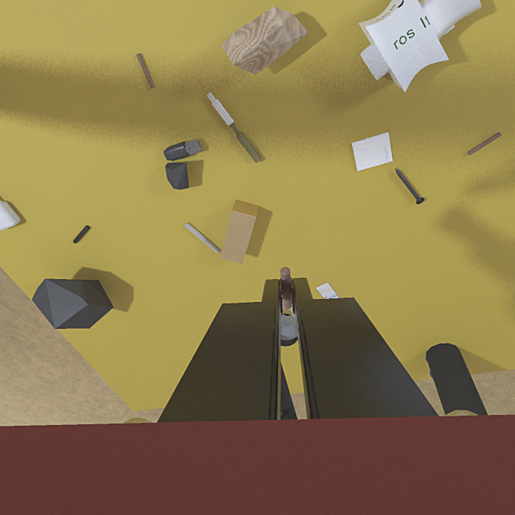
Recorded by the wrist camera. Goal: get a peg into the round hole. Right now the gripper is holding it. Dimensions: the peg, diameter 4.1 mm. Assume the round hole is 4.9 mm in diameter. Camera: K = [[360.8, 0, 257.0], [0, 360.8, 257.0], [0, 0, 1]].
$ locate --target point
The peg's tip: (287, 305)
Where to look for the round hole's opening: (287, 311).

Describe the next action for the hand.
Swing the peg's back end 5° to the right and 3° away from the viewer, pivoting on its tip. Move the peg 2.1 mm away from the viewer. Then slide it straight in.
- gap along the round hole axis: 8.7 mm
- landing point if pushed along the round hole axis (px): (286, 314)
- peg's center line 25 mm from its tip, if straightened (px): (291, 274)
